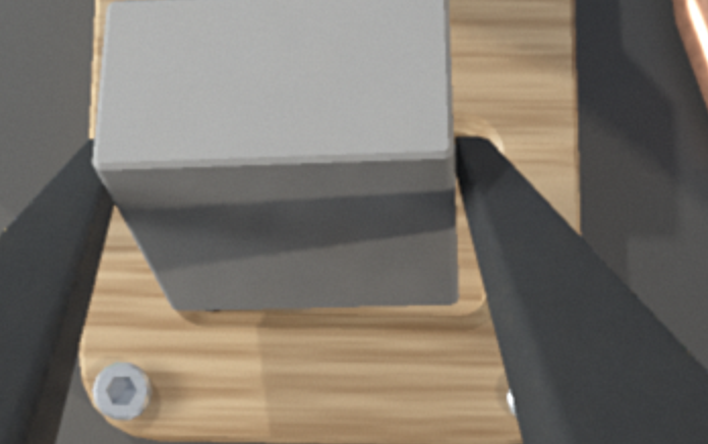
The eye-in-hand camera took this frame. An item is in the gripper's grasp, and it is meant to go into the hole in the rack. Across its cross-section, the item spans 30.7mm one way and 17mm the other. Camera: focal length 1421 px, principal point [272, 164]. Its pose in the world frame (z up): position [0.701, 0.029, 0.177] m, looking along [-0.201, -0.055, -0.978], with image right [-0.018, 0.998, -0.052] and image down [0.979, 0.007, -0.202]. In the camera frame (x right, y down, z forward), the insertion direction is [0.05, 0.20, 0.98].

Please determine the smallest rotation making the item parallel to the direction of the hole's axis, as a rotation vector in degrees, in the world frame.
[-5, 14, 0]
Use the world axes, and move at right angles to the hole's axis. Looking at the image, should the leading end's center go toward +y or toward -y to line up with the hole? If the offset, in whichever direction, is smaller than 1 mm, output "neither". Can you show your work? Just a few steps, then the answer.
Move to the right ≈ 2.2 mm, along [-0.02, 1.00, 0.00]
Move toward the bottom of the picture ≈ -4.2 mm, along [1.00, 0.02, 0.00]
y: 2.2 × 1.0 + -4.2 × 0.02 = 2.1 mm
Answer: +y
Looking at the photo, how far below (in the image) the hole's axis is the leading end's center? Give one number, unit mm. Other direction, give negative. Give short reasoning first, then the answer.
Leading end at [314, 235], hole at [335, 218]
Gap along the axis ≈ 13.8 mm
Pushed straight in, it lands at [317, 253]
Its miss has a component of 35.0 px toward the bottom of the picture
Scale that way ≈ 8.4 px/mm
Offset = 35.0 / 8.4 = 4.2 mm
Answer: 4.2
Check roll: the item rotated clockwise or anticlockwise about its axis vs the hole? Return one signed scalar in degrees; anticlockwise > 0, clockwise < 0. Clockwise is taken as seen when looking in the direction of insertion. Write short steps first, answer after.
Across its leading end, its midline runs from [179, 239] to [452, 231]
Matched to the hole, that would run from [179, 237] to [452, 233]
So it's rolled about 1° anticlockwise
Answer: 1
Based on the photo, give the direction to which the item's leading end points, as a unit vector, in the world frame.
[0.25, 0.08, -0.96]
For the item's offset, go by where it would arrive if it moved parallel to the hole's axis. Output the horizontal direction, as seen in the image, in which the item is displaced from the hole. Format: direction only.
left
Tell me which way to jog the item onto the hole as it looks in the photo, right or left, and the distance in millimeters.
Right, 2.2 millimeters
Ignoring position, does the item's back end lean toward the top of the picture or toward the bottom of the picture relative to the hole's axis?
up
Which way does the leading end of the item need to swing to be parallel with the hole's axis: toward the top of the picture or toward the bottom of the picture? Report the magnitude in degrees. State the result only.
up, 15°
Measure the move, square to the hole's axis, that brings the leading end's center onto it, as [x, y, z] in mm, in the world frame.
[-4.2, 2.1, 0.0]
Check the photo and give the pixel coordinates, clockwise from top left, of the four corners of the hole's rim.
[187, 125], [487, 127], [489, 314], [182, 310]
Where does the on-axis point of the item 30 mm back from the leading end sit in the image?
[279, 102]
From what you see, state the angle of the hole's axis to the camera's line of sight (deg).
10°
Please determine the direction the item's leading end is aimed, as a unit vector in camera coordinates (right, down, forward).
[0.13, 0.44, 0.89]
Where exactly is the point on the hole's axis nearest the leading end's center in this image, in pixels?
[334, 197]
